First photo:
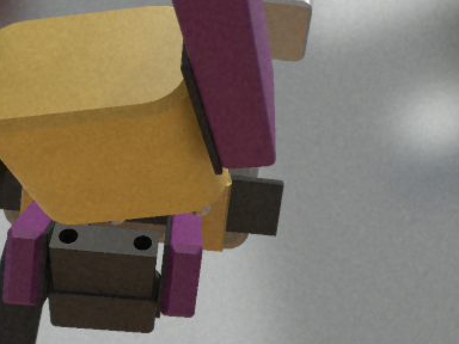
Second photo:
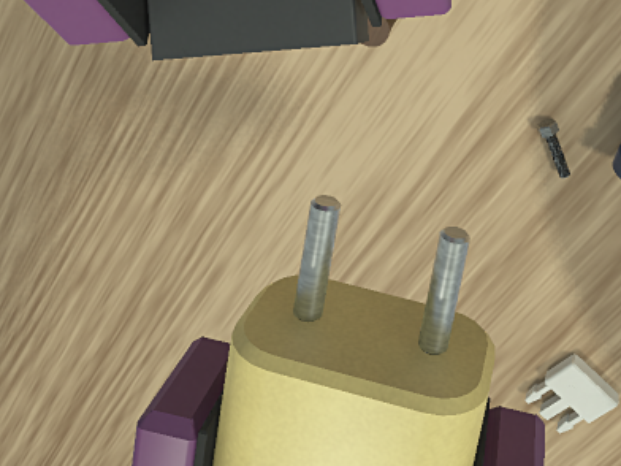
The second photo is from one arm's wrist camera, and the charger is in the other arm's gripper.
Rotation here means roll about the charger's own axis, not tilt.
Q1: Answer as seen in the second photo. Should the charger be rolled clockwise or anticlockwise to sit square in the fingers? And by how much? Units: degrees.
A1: 3 degrees anticlockwise
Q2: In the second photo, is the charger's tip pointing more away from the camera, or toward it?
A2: toward
